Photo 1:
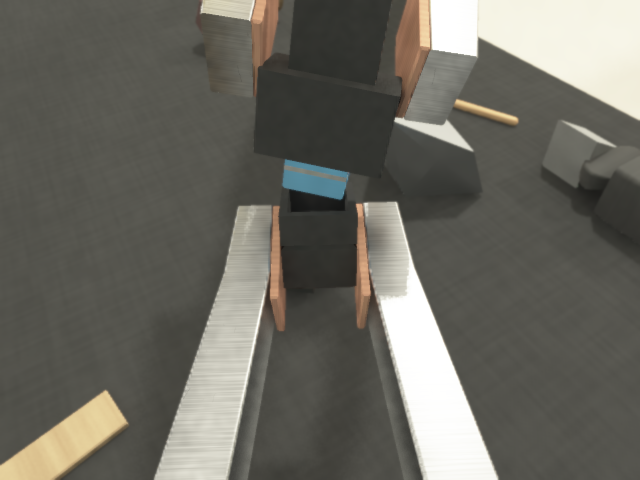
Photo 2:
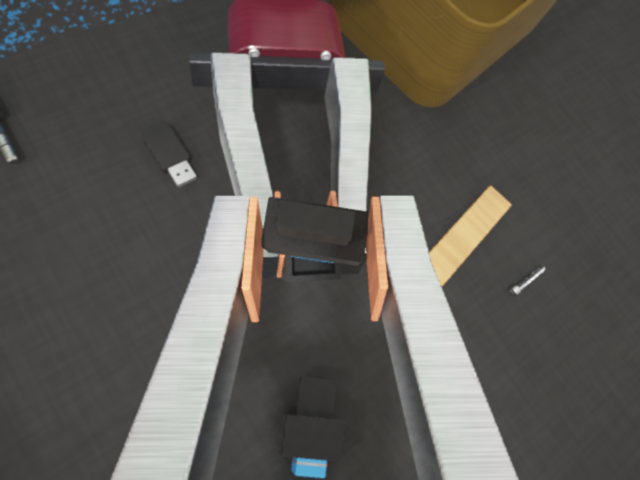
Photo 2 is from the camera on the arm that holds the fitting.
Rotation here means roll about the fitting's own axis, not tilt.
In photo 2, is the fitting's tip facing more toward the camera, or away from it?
Away

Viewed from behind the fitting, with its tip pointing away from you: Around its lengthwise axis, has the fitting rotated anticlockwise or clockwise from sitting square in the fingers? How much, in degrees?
Clockwise, 9°
